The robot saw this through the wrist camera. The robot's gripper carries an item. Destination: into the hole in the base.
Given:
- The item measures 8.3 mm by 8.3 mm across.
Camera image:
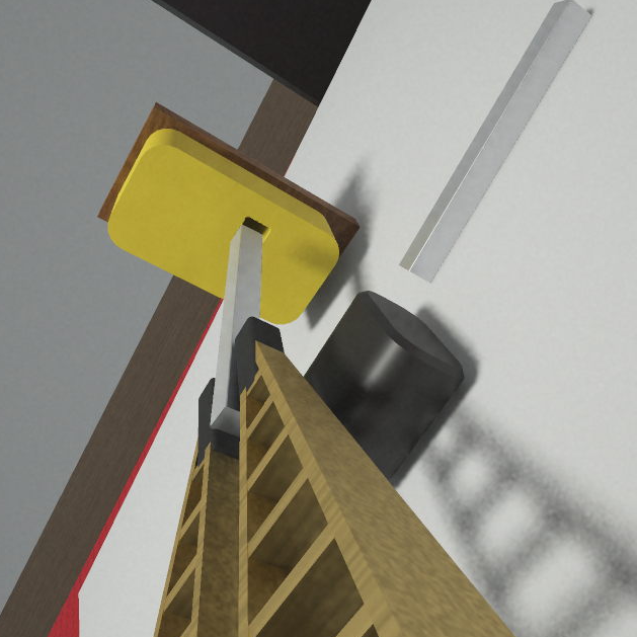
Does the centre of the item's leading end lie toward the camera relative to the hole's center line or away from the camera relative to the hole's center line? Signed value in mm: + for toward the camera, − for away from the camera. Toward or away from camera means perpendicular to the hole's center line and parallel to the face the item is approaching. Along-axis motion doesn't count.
2
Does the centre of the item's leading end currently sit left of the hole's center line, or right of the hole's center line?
left
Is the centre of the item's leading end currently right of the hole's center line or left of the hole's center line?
left
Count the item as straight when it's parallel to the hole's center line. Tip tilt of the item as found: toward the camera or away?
As found, the tip is tilted 8° toward the camera.
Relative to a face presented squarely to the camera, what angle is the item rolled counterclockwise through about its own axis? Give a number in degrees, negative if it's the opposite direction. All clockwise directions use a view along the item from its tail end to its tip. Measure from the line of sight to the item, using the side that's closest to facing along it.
-25
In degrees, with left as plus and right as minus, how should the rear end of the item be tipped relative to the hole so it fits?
-7°
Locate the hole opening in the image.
[252, 233]
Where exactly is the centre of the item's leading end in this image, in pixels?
[246, 238]
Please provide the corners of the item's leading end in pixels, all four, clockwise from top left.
[241, 224], [263, 235], [251, 253], [230, 242]
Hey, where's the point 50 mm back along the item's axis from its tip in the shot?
[239, 330]
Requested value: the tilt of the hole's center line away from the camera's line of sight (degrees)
21 degrees
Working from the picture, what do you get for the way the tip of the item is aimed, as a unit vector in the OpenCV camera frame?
[-0.01, -0.60, 0.80]
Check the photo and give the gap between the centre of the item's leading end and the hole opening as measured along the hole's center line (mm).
8 mm
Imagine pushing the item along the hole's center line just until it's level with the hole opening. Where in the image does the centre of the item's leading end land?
[245, 230]
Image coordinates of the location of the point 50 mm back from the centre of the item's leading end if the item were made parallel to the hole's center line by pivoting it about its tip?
[256, 306]
